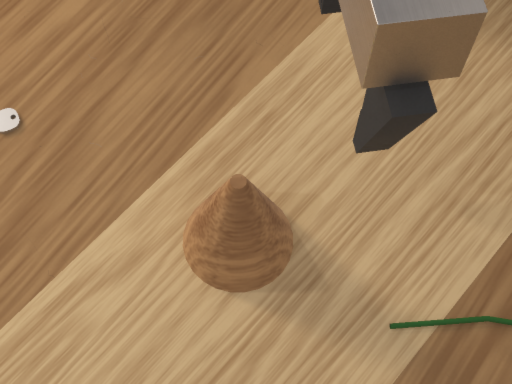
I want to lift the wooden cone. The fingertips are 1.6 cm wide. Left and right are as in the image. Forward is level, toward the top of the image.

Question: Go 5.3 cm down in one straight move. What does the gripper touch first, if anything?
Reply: Nothing
